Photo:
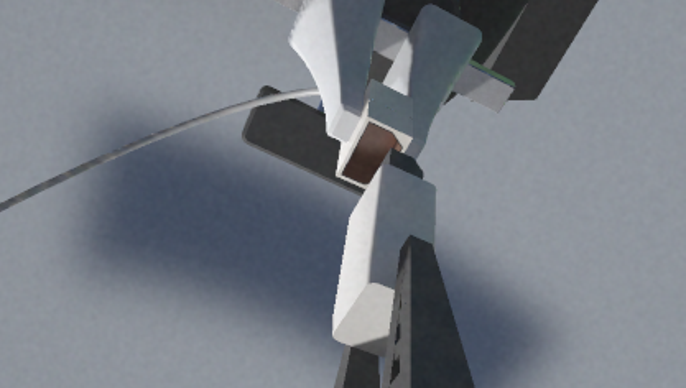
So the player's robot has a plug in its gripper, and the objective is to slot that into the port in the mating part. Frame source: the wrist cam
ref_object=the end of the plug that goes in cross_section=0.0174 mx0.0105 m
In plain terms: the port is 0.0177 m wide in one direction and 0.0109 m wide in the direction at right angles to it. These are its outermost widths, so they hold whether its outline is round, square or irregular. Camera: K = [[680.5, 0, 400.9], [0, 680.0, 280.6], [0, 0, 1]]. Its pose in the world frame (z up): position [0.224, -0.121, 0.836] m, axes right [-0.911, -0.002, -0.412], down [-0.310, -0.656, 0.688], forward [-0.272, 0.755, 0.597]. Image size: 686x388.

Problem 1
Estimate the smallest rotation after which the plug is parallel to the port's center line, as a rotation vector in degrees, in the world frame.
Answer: [5, 0, 0]
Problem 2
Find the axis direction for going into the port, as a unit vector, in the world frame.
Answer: [-0.02, 1.00, 0.01]
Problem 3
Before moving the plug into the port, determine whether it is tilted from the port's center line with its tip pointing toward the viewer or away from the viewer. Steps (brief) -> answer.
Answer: Tip at (394, 180)
30 mm back along its center line: (386, 259)
If it were straight, that would be at (391, 251)
The difference has a component of 8.8 px away from the viewer
At about 3.5 px/mm, that's 8.8 / 3.5 = 2.5 mm
Its back end leans asin(2.5 / 30) = 5° that way, so its tip points toward the viewer
=> toward
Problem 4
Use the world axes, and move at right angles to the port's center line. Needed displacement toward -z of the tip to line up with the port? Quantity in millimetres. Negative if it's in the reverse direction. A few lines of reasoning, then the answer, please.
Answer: Move to the right ≈ -5.9 mm, along [-0.94, -0.02, -0.34]
Move away from the viewer ≈ 0.8 mm, along [-0.34, -0.02, 0.94]
z: -5.9 × -0.34 + 0.8 × 0.94 = 2.8 mm
=> -2.8
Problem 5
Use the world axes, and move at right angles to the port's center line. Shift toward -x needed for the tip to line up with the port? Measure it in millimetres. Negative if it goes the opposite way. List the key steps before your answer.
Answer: Move to the right ≈ -5.9 mm, along [-0.94, -0.02, -0.34]
Move away from the viewer ≈ 0.8 mm, along [-0.34, -0.02, 0.94]
x: -5.9 × -0.94 + 0.8 × -0.34 = 5.3 mm
=> -5.3
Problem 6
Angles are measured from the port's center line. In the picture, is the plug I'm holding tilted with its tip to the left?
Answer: No
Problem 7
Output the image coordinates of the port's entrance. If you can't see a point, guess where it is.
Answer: (373, 157)
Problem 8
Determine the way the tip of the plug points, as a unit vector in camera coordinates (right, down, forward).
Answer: [0.05, -0.70, 0.71]
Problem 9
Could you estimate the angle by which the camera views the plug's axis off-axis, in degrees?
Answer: 36 degrees
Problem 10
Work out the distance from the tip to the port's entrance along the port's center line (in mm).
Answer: 12.3 mm
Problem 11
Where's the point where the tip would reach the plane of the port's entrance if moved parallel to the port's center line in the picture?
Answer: (395, 156)
